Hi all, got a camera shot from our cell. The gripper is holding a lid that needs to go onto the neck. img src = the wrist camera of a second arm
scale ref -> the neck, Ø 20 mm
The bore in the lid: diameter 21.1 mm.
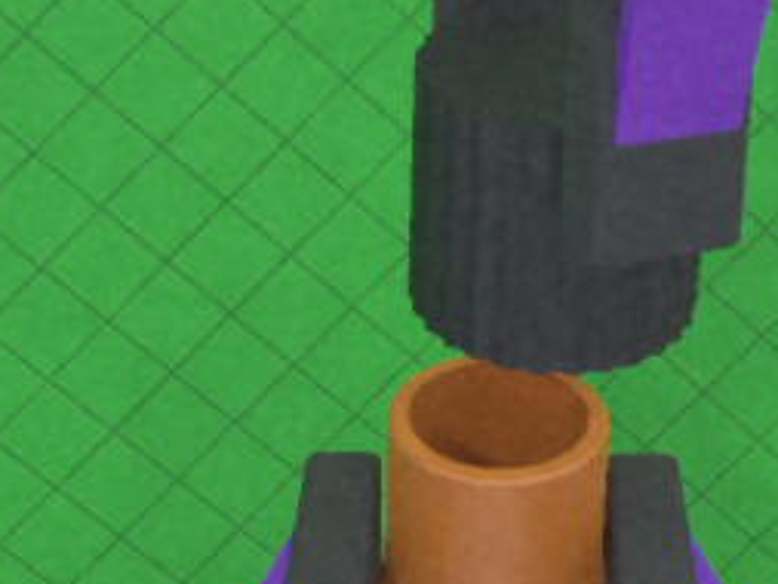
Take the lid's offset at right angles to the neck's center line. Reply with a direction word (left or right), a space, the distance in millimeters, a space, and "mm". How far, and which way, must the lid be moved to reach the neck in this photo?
left 4.4 mm
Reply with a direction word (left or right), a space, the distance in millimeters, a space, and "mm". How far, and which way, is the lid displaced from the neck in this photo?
right 4.4 mm
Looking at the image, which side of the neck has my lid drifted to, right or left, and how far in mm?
Right, 4.4 mm
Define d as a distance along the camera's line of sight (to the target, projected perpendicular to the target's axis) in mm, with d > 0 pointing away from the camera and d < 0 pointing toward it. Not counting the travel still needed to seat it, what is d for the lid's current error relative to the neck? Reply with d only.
3.5
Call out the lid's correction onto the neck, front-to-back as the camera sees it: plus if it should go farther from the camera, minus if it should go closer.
-3.5 mm
